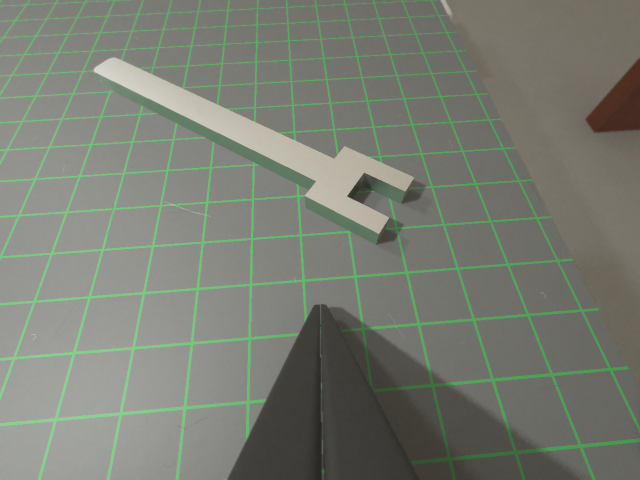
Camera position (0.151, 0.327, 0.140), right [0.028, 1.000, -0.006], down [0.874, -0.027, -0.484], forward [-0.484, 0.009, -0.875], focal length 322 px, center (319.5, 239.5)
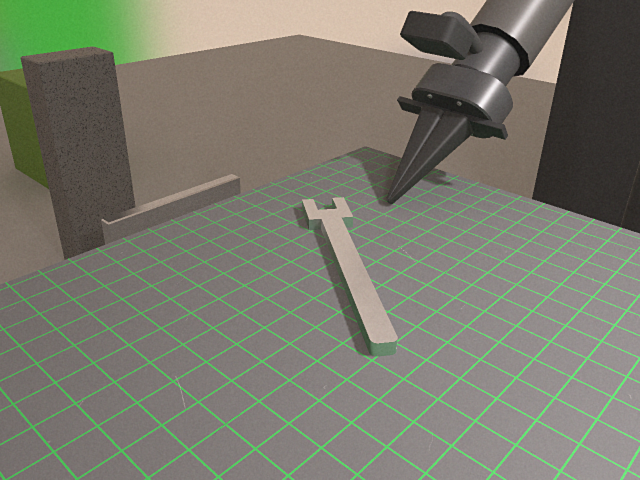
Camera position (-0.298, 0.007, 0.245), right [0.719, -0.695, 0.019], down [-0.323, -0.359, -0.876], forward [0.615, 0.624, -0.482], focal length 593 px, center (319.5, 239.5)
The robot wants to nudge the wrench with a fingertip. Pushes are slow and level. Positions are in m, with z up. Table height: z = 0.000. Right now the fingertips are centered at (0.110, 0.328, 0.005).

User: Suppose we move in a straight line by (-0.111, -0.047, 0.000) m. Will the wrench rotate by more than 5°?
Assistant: No.

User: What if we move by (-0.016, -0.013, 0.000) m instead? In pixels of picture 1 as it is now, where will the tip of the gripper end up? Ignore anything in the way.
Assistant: (291, 275)

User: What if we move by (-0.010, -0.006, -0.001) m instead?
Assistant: (306, 289)
